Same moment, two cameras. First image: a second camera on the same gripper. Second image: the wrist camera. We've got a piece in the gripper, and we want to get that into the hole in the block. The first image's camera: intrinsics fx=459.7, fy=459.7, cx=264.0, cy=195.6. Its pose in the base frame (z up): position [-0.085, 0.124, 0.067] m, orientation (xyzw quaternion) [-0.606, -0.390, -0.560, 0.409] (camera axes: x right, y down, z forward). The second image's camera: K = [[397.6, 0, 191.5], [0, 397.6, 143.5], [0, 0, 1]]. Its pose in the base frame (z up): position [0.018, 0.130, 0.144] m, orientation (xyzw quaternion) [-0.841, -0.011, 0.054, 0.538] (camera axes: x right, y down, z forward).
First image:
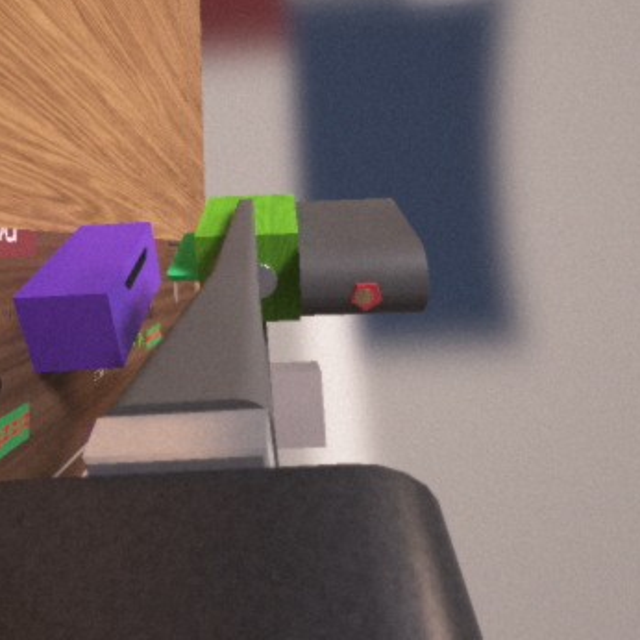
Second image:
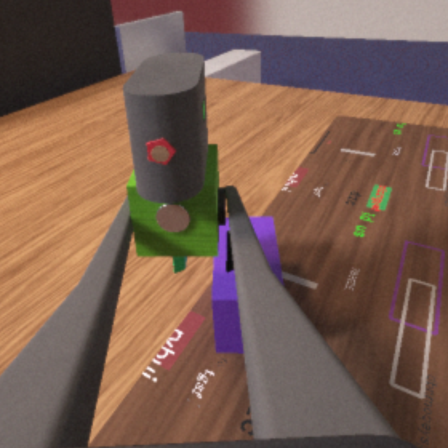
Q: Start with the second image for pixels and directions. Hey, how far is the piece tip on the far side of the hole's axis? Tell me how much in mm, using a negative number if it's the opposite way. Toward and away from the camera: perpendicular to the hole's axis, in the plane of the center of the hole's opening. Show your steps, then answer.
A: The second image: tip at (183, 248), hole at (231, 249)
The first image: tip at (177, 257), hole at (137, 268)
Let g be the gap along the axis, d the offset away from the second image's camera, and s the offset to the right in the second image
s ≈ -23.6 mm
In the second image it looks 1.0 mm out along the axis: 0.77 g + 0.64 d + 0.04 s = 1.0
In the first image it looks -3.2 mm across the axis (down is positive): -0.56 d + 0.83 s = -3.2
Solving: g = 26.8 mm, d = -29.3 mm
=> -29.3
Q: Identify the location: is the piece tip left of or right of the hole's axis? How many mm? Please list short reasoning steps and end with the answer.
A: Tip at (183, 248), hole at (231, 249)
Gap along the axis ≈ 26.7 mm
Pushed straight in, it lands at (188, 293)
Its miss has a component of 46.2 px left
Scale that way ≈ 1.96 px/mm
Offset = 46.2 / 1.96 = 23.6 mm
=> 23.6 mm left
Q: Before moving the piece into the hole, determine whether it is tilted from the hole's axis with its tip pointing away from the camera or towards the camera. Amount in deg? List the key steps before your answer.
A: If it were straight, the piece would be seen about 51° from end-on
It's seen about 50° from end-on
Its tail end leans 51 - 50 = 1° towards the camera, so its tip points away from the camera
=> 1 deg away
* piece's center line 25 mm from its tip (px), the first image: (245, 254)
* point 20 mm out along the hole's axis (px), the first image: (181, 265)
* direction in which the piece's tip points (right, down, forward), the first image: [-1.00, 0.04, 0.04]
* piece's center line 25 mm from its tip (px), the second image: (179, 202)
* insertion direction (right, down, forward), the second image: [0.08, 0.91, 0.42]
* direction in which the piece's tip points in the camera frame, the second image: [0.06, 0.90, 0.42]
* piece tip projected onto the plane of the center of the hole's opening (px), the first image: (104, 261)
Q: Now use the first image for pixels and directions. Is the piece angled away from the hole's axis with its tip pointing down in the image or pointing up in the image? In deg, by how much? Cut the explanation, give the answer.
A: 1 deg up
